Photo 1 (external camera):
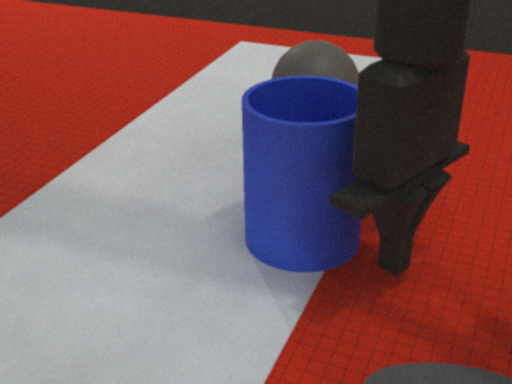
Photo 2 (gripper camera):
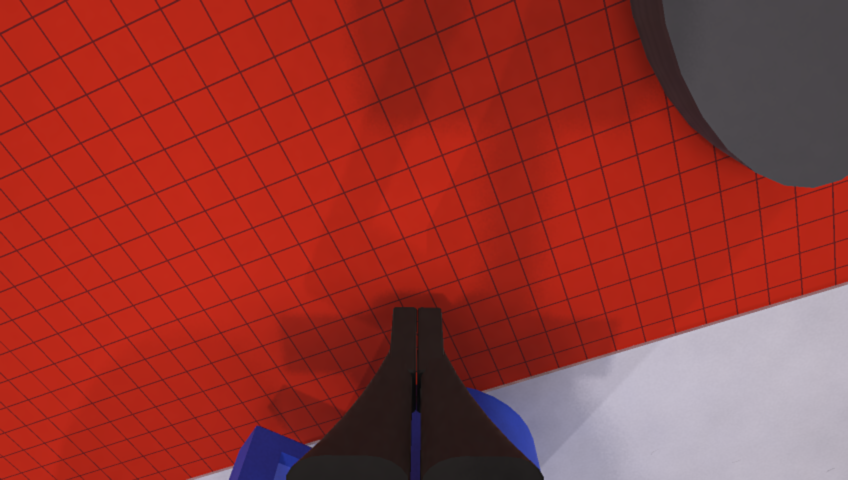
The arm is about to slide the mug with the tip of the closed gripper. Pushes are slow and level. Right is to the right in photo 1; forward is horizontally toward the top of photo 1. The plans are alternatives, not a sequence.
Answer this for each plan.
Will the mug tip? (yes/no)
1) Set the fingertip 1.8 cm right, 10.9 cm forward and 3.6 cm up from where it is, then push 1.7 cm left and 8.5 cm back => no
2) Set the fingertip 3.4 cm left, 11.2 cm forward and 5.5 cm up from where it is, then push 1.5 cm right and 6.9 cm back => no
